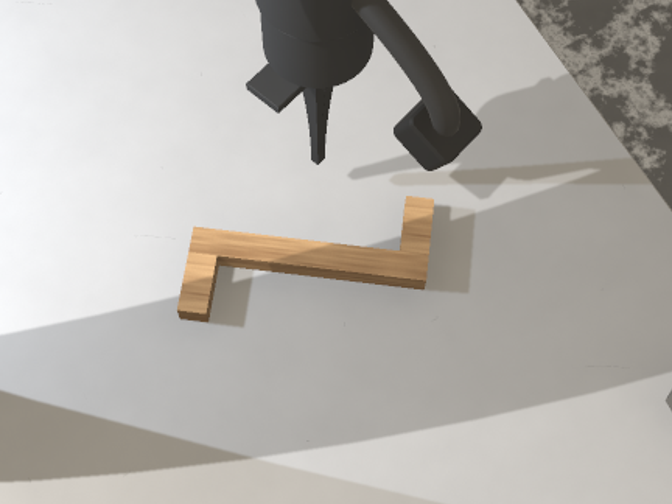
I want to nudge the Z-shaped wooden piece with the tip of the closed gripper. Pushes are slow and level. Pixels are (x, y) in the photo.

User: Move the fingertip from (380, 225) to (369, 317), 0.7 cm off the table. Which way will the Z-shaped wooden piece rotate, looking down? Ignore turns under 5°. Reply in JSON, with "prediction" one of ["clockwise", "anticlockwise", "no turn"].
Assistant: {"prediction": "clockwise"}
